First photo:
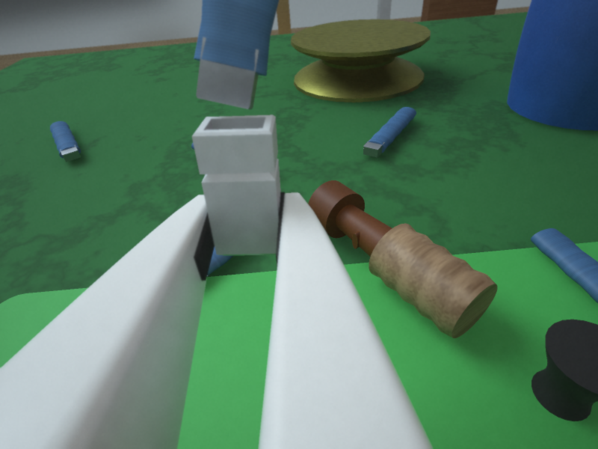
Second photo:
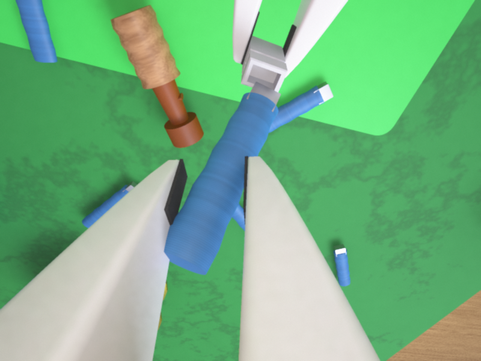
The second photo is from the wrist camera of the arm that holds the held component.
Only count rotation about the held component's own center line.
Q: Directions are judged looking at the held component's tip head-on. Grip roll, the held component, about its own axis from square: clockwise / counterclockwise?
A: Counterclockwise
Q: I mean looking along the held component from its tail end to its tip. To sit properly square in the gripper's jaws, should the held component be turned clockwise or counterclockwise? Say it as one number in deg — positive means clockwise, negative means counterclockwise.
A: -21
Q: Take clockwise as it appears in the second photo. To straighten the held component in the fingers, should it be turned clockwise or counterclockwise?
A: Counterclockwise
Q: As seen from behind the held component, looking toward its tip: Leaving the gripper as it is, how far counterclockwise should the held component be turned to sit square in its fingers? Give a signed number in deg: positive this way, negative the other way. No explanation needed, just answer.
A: 21
